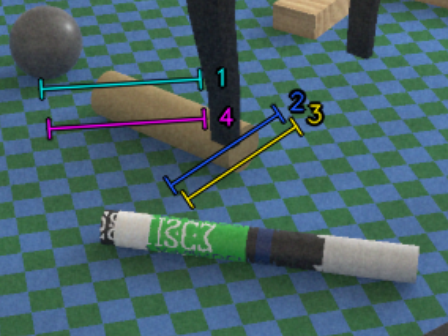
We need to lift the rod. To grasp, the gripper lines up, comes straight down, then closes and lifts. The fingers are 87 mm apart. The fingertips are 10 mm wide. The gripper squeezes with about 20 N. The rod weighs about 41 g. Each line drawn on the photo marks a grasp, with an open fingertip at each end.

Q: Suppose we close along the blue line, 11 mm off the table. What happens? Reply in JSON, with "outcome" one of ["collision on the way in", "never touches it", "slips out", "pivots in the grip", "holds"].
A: {"outcome": "holds"}
